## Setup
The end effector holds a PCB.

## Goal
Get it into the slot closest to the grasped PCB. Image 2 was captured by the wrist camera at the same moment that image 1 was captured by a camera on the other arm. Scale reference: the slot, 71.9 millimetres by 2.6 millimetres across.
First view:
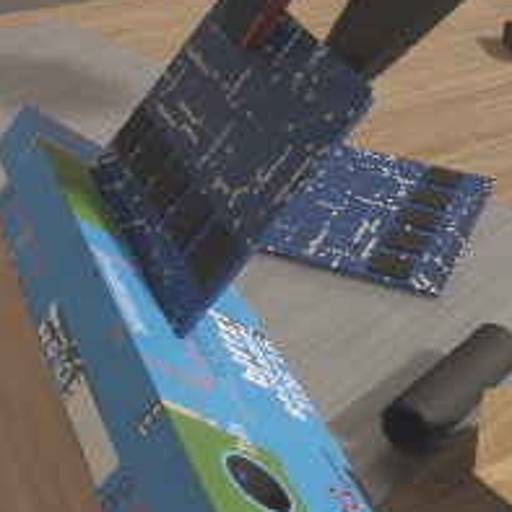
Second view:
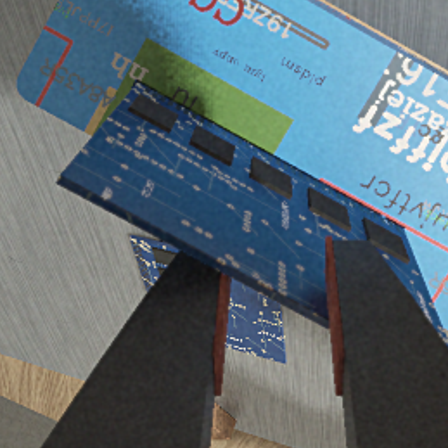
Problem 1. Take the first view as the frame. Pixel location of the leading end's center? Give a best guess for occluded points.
[131, 245]
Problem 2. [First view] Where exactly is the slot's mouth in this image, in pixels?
[130, 245]
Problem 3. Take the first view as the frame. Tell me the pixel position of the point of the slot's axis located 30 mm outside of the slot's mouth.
[213, 139]
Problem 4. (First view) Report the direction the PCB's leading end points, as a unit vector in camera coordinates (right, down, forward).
[-0.58, 0.79, 0.17]
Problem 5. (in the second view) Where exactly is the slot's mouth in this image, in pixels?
[270, 158]
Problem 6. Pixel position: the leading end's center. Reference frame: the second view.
[271, 159]
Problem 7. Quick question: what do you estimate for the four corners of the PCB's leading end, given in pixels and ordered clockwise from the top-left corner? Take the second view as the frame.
[143, 85], [398, 225], [395, 231], [140, 91]
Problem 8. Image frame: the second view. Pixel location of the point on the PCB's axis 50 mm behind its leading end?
[267, 258]
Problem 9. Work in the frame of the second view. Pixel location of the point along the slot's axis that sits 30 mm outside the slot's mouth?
[268, 209]
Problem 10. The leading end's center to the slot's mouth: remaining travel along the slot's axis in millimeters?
0.2 mm
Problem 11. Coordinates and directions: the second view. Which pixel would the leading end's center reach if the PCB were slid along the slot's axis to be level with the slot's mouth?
[271, 159]
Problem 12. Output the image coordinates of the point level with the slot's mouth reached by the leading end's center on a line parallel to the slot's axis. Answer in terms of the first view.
[131, 245]
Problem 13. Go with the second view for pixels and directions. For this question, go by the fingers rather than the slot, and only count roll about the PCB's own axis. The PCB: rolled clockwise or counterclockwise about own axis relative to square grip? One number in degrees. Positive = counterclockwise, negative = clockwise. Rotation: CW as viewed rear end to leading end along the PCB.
-30
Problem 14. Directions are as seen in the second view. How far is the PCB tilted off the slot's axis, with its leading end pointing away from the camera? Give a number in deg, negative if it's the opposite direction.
0
